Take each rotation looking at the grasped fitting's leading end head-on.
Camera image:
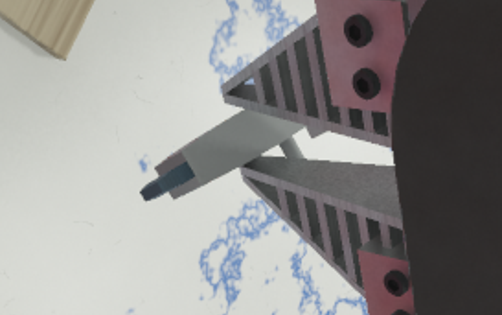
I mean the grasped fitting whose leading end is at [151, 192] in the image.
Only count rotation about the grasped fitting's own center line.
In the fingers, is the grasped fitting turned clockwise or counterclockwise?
Counterclockwise
